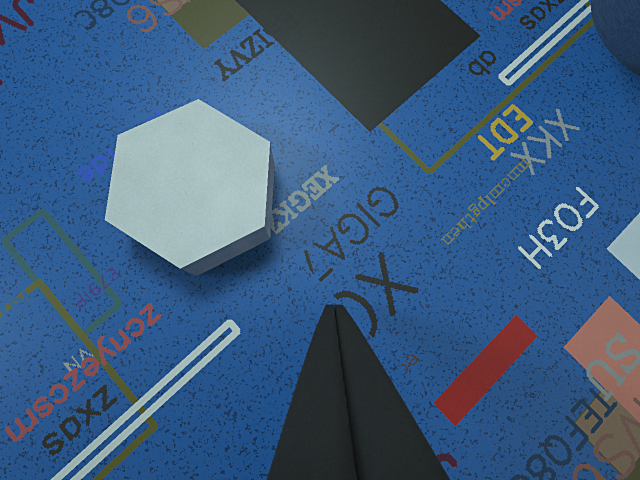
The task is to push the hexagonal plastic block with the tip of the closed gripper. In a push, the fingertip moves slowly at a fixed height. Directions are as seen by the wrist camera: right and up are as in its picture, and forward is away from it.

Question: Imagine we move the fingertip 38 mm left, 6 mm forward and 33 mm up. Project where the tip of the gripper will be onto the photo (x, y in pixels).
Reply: (235, 222)

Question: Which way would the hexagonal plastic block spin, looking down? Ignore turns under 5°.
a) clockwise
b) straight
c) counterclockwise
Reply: b

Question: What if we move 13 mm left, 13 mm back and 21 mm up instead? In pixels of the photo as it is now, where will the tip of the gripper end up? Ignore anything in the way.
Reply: (296, 252)

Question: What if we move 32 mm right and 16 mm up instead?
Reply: (419, 266)

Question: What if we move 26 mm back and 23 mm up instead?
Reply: (337, 248)
